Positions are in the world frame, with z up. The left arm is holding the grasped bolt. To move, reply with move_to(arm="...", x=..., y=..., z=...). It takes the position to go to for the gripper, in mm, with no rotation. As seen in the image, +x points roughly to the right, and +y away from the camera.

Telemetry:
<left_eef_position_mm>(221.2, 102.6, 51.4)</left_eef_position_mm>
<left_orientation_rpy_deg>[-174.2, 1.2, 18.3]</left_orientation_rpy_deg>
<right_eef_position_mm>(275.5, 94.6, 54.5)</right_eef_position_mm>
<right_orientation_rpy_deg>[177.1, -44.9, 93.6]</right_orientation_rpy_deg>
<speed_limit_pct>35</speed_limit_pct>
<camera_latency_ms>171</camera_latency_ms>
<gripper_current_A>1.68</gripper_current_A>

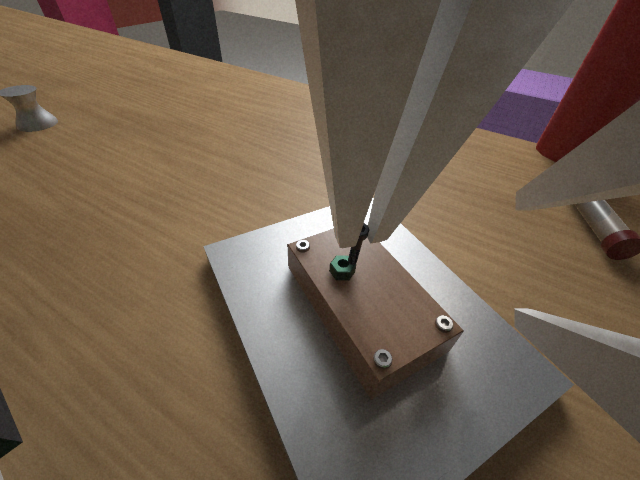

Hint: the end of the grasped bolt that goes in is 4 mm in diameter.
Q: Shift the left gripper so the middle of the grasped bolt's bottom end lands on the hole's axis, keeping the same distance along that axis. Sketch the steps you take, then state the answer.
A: Now at (221.2, 102.6, 51.4)
Move by (-3.8, -1.1, 0.0)
x: 221.2 - 3.8 = 217.4
y: 102.6 - 1.1 = 101.5
z: 51.4 + 0.0 = 51.4
Answer: move_to(arm="left", x=217.4, y=101.5, z=51.4)
